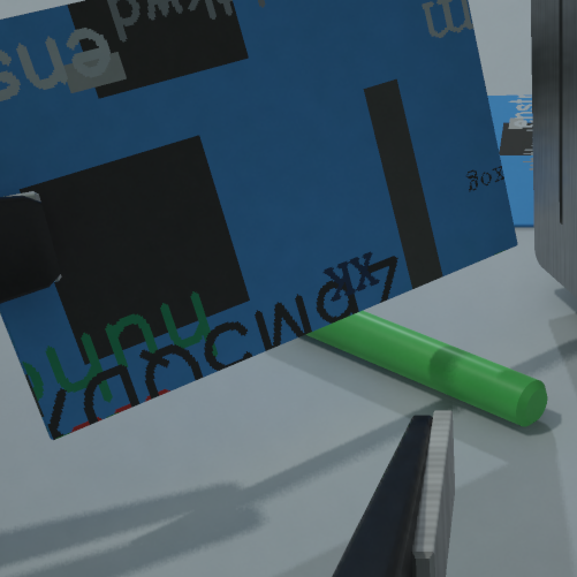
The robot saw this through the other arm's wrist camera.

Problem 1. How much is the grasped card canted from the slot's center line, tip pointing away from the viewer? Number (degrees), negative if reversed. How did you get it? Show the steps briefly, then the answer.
If it were straight, the grasped card would be seen about 68° from end-on
It's seen about 54° from end-on
Its back end leans 68 - 54 = 14° toward the viewer, so its tip points away from the viewer
Answer: 14

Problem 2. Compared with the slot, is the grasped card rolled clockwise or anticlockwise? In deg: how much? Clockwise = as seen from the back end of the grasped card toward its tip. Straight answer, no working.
14° anticlockwise

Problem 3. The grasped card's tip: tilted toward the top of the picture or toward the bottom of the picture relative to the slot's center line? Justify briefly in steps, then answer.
Tip at x=485, y=90
50 mm back along its center line: x=221, y=176
If it were straight, that would be at x=188, y=142
The difference has a component of 38.2 px toward the bottom of the picture
At about 6.95 px/mm, that's 38.2 / 6.95 = 5.5 mm
Its back end leans asin(5.5 / 50) = 6° that way, so its tip points toward the top of the picture
Answer: up

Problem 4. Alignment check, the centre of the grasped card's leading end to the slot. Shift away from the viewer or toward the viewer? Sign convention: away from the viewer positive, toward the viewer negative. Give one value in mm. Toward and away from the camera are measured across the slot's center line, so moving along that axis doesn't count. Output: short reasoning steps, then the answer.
Tip at x=485, y=90, slot at x=560, y=77
Gap along the axis ≈ 14.2 mm
Pushed straight in, it lands at x=560, y=77
Its miss has a component of 0.1 px away from the viewer
Scale that way ≈ 2.55 px/mm
Offset = 0.1 / 2.55 = 0.0 mm
Answer: 0.0
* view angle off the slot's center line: 64°
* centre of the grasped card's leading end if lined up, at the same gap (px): x=485, y=90
